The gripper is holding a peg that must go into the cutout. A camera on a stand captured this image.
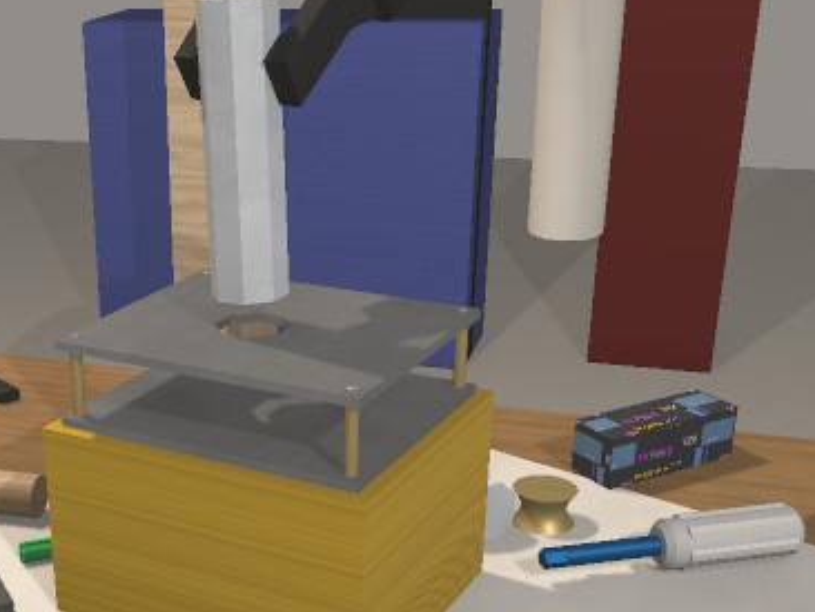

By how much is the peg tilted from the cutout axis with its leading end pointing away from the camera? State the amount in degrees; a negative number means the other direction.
-2

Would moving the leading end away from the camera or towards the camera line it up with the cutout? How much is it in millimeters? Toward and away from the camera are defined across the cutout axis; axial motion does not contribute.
Can't tell exactly from this view: somewhere between 10.0 mm towards and 3.0 mm away. I'd look again from closer, or from another side.

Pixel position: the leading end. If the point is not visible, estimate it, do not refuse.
[250, 293]

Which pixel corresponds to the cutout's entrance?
[252, 324]

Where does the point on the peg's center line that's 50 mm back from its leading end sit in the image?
[244, 169]

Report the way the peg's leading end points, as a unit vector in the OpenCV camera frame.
[0.07, 0.92, 0.38]

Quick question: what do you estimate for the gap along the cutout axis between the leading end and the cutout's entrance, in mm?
13.5 mm

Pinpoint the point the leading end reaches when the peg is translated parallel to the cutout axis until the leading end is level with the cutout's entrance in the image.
[250, 325]
